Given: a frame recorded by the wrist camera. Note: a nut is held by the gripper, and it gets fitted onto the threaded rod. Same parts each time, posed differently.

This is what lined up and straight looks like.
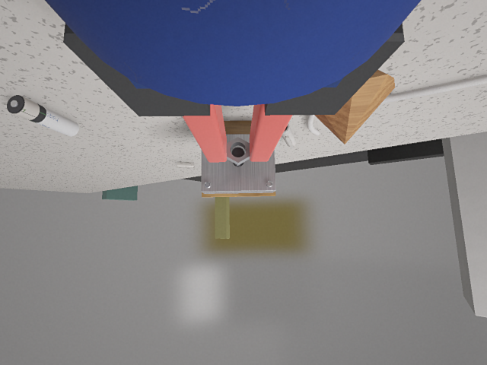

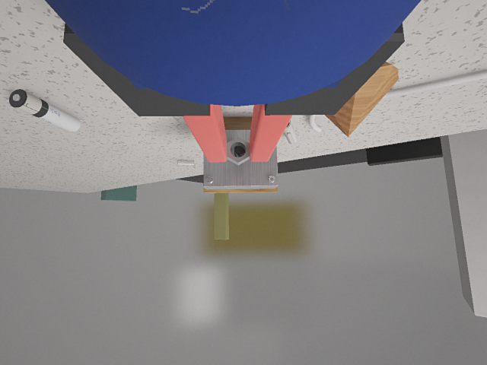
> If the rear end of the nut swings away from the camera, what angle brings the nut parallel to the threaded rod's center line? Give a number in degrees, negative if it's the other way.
-1
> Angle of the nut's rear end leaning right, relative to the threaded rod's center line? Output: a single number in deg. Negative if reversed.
0
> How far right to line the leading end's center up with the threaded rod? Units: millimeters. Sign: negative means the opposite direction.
+1.9
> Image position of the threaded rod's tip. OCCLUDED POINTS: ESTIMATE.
[240, 147]
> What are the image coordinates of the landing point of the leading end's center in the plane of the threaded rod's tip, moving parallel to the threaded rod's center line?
[238, 153]

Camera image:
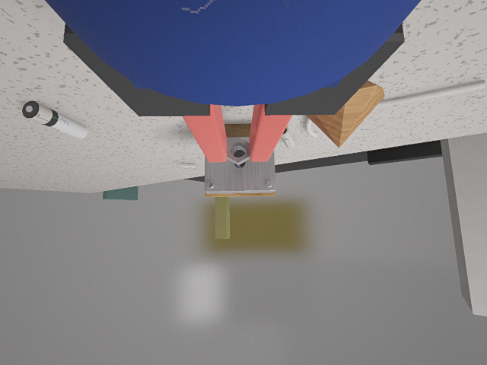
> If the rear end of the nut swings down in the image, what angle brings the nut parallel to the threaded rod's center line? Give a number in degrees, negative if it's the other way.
0
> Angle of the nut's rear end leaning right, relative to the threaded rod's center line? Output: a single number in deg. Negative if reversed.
0
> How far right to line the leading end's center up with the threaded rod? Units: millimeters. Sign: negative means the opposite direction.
+1.3
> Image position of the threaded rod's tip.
[239, 155]
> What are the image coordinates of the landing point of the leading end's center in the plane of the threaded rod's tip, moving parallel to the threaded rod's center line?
[238, 156]

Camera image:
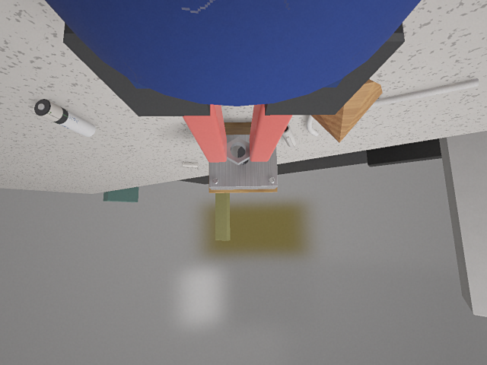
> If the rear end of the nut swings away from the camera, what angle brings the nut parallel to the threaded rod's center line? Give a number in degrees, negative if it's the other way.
+2
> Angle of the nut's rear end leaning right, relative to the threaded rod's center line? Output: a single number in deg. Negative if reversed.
+1
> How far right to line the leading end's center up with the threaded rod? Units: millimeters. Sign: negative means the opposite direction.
+4.4
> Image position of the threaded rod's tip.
[243, 151]
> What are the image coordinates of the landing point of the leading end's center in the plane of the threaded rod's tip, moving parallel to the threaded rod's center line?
[238, 158]

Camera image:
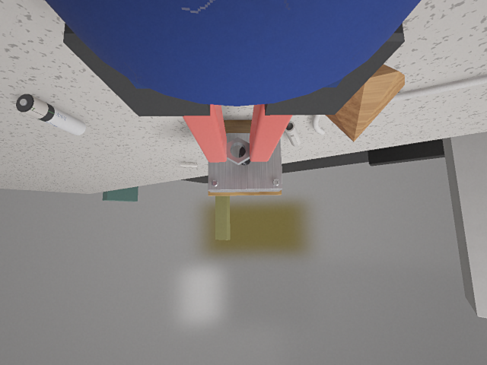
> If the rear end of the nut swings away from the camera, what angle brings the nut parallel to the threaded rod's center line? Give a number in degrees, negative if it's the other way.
+3
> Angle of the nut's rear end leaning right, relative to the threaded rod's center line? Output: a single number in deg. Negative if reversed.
-1
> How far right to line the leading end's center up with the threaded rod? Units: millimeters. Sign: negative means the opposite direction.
+5.5
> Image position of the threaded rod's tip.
[245, 151]
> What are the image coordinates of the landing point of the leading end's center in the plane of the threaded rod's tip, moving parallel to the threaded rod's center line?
[238, 153]

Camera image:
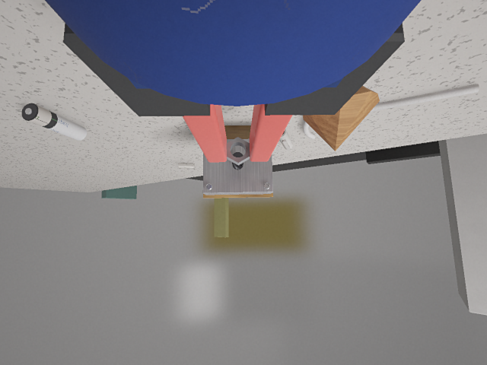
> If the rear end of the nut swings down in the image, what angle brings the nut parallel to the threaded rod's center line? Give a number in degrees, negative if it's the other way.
0
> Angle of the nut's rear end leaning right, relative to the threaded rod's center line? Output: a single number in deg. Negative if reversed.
0
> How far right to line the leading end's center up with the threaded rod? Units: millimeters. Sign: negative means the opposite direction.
-0.3
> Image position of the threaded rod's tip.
[237, 157]
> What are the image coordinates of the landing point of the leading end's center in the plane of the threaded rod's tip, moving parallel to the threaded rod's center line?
[238, 157]
